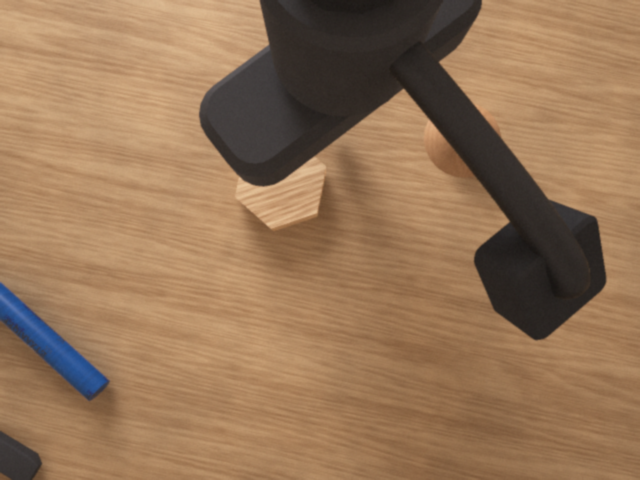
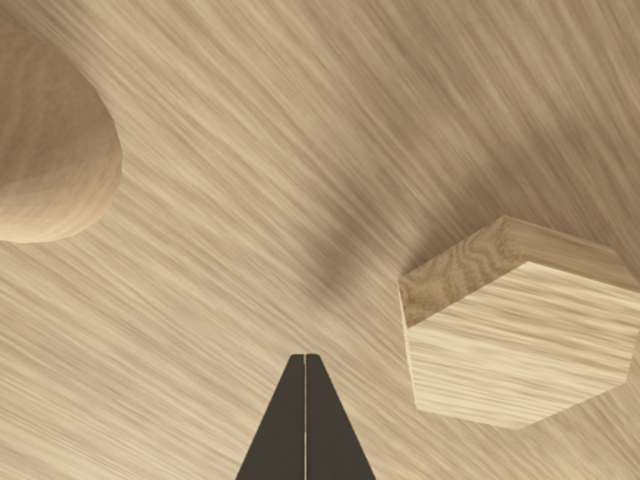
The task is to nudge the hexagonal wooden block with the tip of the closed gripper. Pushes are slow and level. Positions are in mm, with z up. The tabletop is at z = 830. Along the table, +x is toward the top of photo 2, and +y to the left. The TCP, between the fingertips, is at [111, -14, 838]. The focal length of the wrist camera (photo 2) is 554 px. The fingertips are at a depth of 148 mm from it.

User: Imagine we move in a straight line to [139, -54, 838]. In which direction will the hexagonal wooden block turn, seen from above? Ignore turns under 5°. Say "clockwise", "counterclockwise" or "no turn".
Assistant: clockwise

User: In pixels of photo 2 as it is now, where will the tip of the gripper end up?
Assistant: [472, 277]

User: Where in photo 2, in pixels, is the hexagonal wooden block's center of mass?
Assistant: [511, 331]

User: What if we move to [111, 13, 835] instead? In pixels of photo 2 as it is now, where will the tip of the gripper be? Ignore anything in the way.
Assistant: [207, 351]
